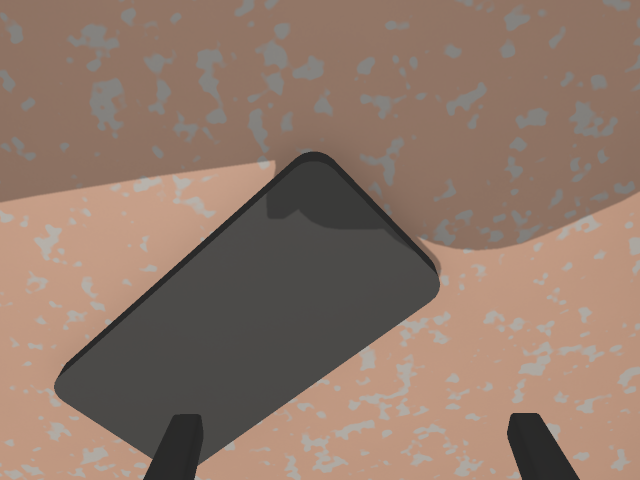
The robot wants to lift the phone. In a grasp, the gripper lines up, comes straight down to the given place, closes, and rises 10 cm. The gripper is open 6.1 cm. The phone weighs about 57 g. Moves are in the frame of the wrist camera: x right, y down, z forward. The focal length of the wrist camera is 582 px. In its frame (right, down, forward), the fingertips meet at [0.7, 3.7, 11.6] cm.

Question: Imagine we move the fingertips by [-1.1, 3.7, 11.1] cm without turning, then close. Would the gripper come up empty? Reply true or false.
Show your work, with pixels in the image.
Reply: Open fingertips: [231, 429] and [387, 429]
Their height above the table: 0.6 cm
Way in: a finger hits the phone at [229, 428].
Answer: true
